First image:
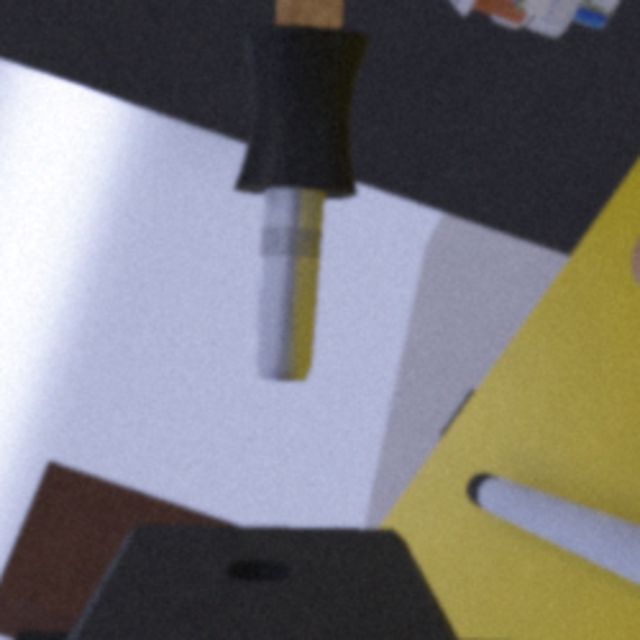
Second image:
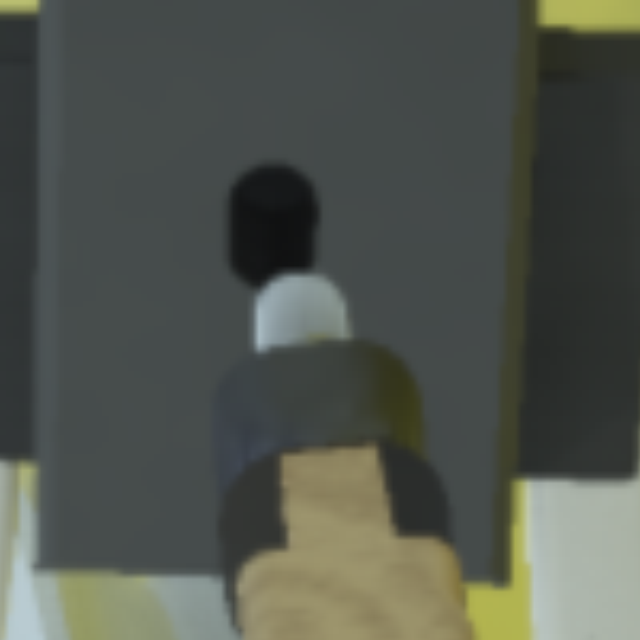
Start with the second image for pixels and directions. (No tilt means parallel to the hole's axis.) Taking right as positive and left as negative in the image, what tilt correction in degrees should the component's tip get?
3°
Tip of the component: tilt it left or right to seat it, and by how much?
Right by 3°
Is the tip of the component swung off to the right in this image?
No.
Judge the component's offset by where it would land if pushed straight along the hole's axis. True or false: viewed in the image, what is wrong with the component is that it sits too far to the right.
True
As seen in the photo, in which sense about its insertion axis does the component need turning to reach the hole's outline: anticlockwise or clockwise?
clockwise
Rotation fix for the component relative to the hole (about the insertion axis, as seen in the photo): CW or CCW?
CW
